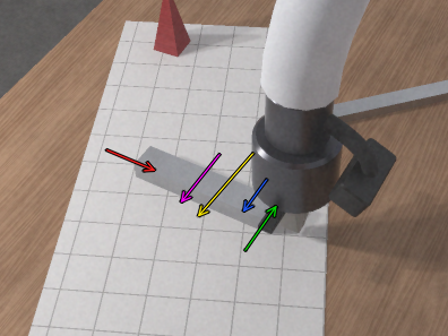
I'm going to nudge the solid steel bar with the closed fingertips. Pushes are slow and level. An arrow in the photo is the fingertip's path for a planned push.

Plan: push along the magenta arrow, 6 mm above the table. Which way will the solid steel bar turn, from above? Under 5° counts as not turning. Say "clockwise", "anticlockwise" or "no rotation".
anticlockwise
